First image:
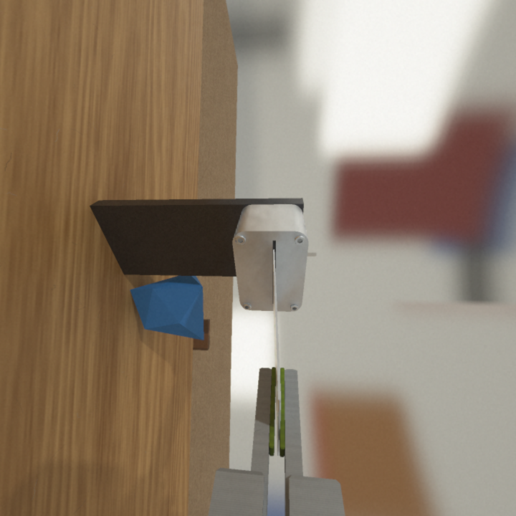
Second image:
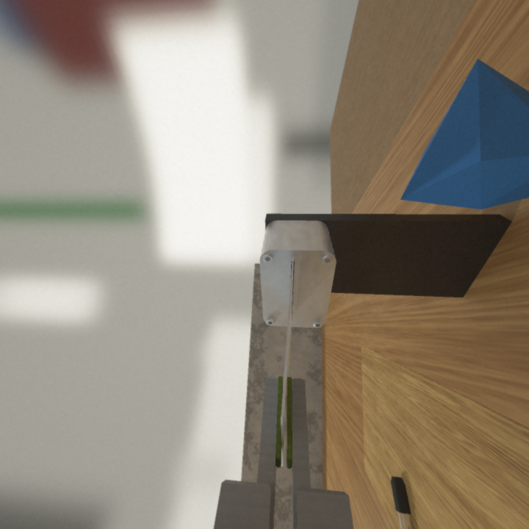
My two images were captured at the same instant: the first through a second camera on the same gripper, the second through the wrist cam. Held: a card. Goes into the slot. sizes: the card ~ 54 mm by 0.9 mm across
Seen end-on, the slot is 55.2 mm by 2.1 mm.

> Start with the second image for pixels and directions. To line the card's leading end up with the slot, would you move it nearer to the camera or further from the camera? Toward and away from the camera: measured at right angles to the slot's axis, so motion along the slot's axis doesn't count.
Further

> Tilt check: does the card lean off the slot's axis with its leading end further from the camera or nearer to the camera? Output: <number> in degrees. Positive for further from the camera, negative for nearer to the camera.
-1

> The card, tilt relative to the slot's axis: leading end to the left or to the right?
Right

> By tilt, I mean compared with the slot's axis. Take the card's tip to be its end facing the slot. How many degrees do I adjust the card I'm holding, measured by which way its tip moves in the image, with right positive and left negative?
-2°

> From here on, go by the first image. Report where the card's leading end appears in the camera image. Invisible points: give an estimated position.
(273, 282)

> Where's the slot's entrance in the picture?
(274, 275)

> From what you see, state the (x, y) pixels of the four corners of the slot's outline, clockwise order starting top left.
(272, 240), (276, 240), (275, 303), (272, 303)

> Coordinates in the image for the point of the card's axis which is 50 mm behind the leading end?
(276, 347)

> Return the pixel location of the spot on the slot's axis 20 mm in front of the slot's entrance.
(273, 296)

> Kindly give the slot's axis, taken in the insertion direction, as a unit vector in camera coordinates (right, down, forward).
[0.07, -0.59, 0.80]

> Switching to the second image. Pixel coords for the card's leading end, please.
(291, 290)

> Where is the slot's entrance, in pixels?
(291, 294)

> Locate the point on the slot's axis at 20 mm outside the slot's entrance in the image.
(291, 316)

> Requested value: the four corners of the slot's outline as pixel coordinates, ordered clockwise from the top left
(291, 261), (294, 261), (291, 321), (289, 320)

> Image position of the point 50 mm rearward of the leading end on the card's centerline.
(287, 358)

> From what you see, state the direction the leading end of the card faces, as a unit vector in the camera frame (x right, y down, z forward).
[0.13, -0.60, 0.79]

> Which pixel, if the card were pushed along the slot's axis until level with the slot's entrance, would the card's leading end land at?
(291, 288)

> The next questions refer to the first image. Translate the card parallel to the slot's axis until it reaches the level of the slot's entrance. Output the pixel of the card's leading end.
(273, 281)

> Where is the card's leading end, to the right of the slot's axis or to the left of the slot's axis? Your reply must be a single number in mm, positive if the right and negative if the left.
0.0
